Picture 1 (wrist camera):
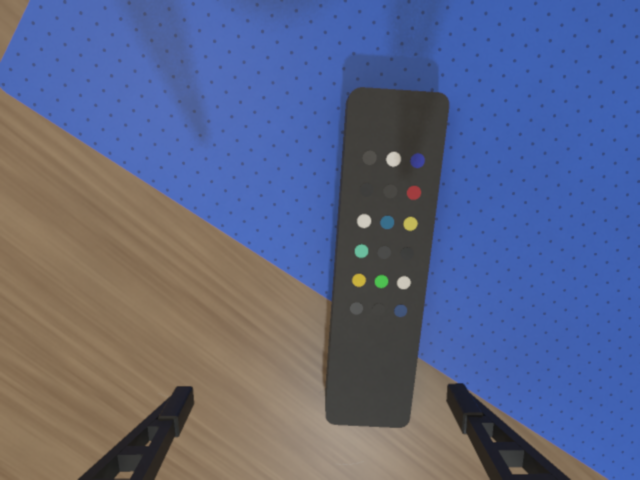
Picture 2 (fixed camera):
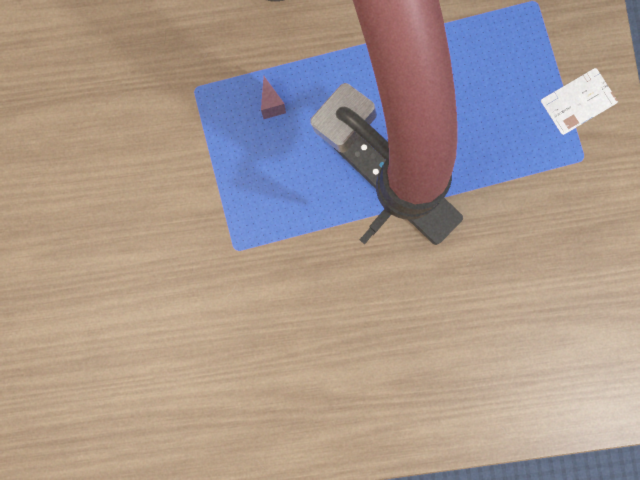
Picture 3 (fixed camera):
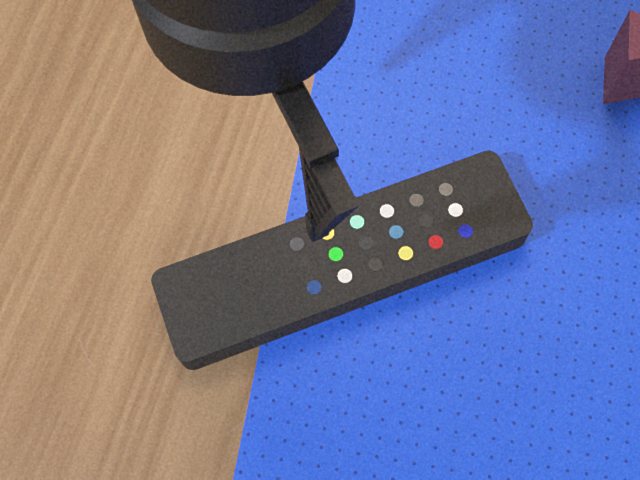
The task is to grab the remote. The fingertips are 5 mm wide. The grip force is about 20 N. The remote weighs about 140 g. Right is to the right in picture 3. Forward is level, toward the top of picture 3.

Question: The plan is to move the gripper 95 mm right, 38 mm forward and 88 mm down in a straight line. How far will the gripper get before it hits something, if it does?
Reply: About 123 mm
